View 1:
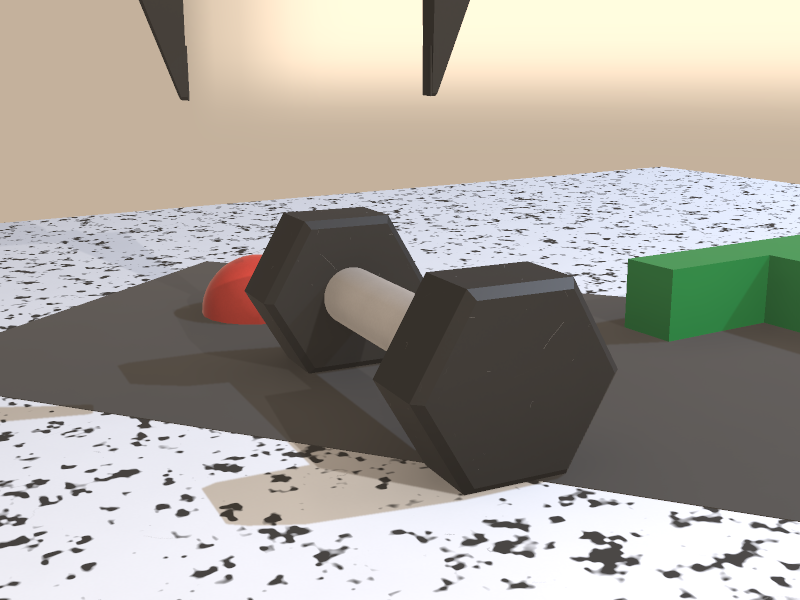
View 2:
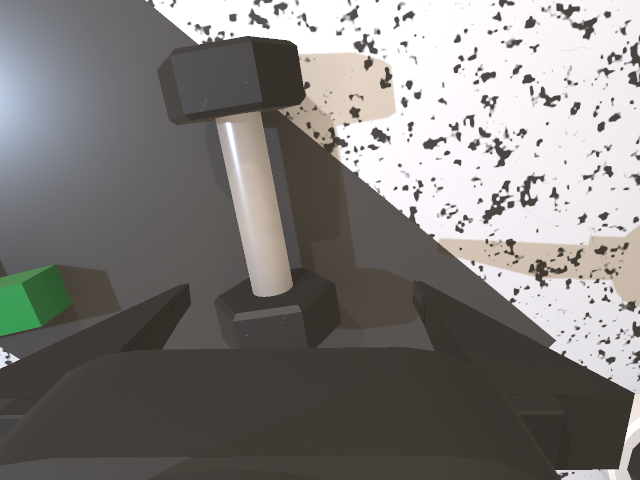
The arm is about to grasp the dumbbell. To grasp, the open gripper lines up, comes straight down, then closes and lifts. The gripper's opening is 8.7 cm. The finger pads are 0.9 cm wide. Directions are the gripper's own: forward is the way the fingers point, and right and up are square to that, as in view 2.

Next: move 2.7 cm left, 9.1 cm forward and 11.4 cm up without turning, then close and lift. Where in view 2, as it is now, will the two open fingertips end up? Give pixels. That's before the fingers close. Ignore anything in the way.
(168, 24) and (334, 20)

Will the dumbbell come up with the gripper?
No
